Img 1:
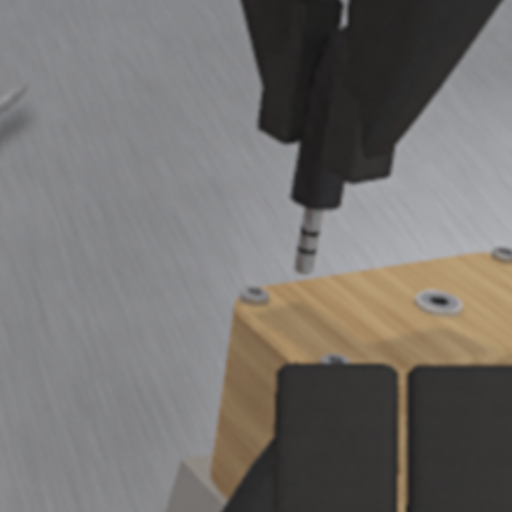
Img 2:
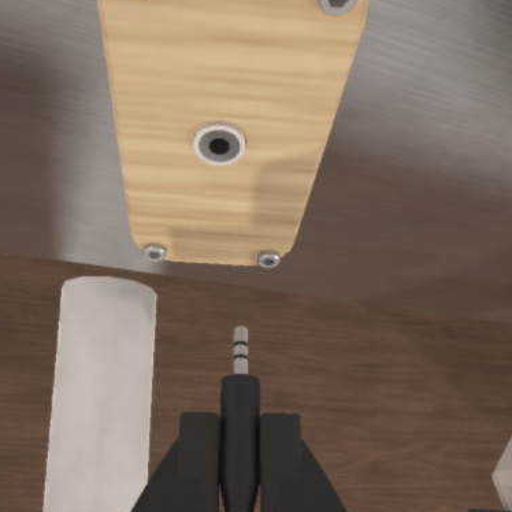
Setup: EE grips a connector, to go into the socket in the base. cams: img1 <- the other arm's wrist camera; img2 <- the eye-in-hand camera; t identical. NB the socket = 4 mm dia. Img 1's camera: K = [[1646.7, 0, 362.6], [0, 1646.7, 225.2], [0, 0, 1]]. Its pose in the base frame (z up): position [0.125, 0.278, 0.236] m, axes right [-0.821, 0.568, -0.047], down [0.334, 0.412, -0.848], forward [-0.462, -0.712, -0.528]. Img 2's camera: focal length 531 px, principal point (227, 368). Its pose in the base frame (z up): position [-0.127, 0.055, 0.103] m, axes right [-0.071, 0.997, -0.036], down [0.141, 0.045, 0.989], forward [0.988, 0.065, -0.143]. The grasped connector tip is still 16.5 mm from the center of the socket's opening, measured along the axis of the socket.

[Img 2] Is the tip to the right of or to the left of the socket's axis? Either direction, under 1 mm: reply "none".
right
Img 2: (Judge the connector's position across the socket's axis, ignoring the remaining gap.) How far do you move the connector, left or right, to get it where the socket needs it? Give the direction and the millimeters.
5.2 mm left
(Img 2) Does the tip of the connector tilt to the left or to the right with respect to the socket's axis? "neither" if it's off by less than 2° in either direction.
neither
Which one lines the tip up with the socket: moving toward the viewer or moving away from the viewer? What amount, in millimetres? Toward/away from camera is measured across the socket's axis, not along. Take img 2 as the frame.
toward, 41.8 mm
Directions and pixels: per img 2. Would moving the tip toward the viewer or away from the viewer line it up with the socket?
toward
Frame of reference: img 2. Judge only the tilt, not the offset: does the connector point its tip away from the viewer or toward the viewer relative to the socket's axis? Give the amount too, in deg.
away, 1°
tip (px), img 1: (302, 272)
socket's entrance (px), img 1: (439, 301)
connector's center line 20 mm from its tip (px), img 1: (321, 168)
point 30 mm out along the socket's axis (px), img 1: (466, 163)
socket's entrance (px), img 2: (219, 146)
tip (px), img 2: (240, 328)
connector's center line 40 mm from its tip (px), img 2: (239, 492)
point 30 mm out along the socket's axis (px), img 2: (215, 286)
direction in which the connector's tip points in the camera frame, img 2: [0.02, -0.91, 0.40]
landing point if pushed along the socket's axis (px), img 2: (241, 271)
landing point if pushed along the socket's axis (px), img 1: (289, 352)
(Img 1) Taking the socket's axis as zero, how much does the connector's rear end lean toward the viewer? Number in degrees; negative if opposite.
-1
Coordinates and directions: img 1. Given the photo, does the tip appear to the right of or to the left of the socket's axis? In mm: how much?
left, 26.3 mm
